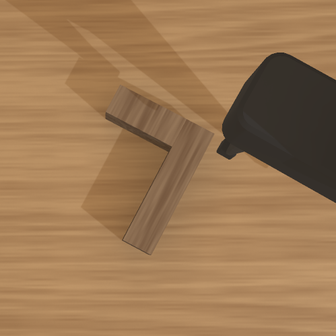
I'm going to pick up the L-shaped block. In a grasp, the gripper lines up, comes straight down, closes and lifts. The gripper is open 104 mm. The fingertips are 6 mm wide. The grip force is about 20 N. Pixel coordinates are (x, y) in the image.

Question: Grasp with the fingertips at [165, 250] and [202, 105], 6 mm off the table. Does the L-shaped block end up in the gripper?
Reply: No
